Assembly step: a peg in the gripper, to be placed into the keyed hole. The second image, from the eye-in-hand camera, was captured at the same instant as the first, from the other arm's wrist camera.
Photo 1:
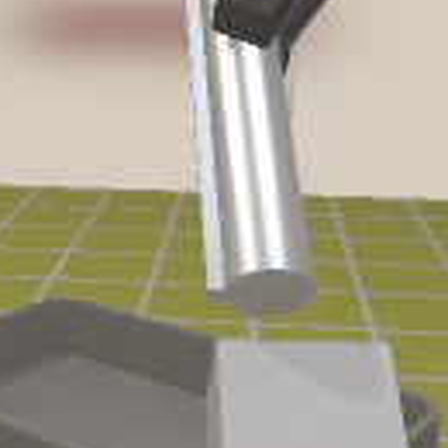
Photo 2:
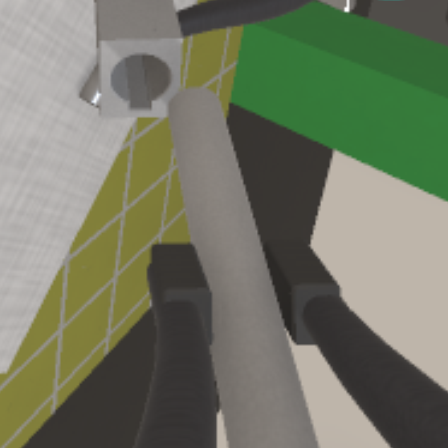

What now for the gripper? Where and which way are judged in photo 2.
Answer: Turn the peg 4 degrees counterclockwise, as seen from its back end. Move the peg 10.4 mm left and 6.1 mm to the near side. Then slide it straight in.
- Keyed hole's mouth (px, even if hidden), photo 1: (292, 373)
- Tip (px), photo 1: (269, 293)
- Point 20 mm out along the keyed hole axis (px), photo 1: (278, 247)
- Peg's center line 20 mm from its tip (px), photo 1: (254, 169)
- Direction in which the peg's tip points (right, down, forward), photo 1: [0.01, 0.77, -0.64]
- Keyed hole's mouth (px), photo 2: (140, 79)
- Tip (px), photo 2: (193, 108)
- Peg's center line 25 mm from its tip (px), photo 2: (214, 197)
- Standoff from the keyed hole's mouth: 5.3 mm
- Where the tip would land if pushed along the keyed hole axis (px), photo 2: (190, 92)
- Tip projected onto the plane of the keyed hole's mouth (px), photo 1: (272, 331)
